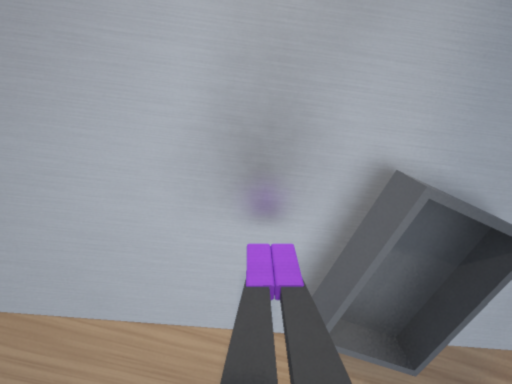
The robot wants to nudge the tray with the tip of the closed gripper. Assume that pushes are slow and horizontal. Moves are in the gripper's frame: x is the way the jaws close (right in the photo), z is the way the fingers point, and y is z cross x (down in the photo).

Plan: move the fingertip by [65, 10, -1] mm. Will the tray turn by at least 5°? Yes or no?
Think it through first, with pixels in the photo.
The push goes from [270, 250] to [401, 267].
In the photo, it goes mostly right.
The center of mass is at [403, 276]. Projected to the push's height, it's at [413, 289].
The push's line passes above the center of mass.
Pushing right, above the center of mass, turns it clockwise.
Answer: Yes
